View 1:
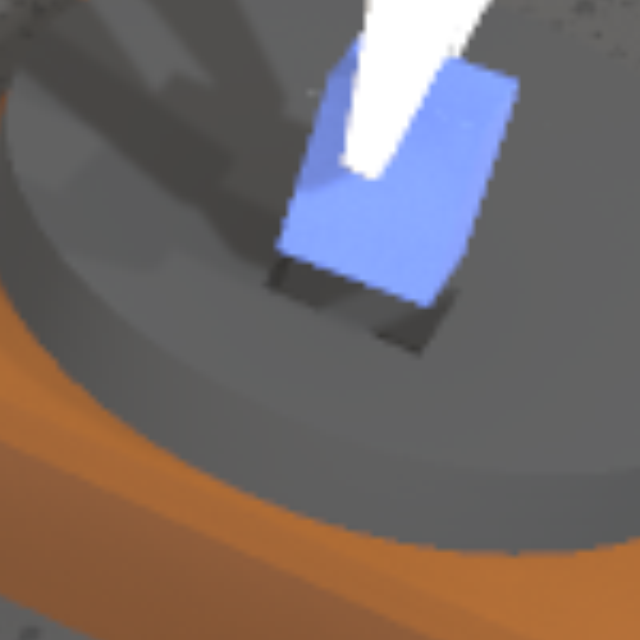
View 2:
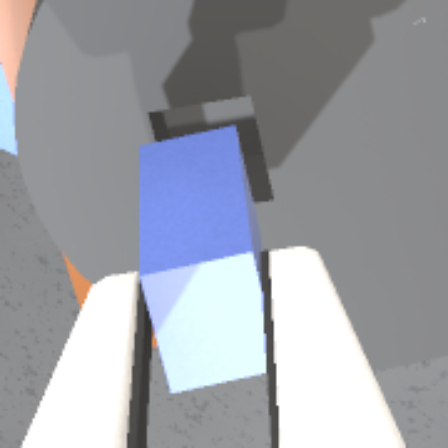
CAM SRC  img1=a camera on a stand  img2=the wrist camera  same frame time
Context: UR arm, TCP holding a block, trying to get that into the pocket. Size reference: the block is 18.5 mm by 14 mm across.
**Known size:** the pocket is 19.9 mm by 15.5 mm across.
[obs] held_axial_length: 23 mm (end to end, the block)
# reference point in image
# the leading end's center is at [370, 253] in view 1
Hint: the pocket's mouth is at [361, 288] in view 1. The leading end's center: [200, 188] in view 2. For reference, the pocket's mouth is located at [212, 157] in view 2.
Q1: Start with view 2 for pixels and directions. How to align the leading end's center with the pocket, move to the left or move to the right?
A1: Right
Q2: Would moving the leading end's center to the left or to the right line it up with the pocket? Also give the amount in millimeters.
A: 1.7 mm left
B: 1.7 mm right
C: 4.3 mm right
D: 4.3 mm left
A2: B
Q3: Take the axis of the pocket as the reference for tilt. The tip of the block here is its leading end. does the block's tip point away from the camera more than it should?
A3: yes
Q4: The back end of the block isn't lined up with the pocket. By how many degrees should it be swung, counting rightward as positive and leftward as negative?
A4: -3°
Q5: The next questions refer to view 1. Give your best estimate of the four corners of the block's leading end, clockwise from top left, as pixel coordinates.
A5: [313, 200], [462, 255], [428, 307], [276, 250]
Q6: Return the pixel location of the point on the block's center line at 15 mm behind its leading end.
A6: [405, 141]
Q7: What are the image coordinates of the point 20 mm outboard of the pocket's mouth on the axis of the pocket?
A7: [414, 150]
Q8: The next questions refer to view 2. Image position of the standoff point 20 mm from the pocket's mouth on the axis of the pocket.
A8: [213, 270]
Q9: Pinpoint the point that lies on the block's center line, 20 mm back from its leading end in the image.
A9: [209, 301]
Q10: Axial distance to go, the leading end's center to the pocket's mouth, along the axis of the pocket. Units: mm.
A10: 6.1 mm
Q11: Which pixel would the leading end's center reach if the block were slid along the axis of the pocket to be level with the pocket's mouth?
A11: [200, 157]
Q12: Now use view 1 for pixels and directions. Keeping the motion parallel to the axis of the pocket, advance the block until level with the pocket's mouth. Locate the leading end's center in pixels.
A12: [354, 294]
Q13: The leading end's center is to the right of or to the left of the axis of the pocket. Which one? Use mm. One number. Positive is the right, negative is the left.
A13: -0.6
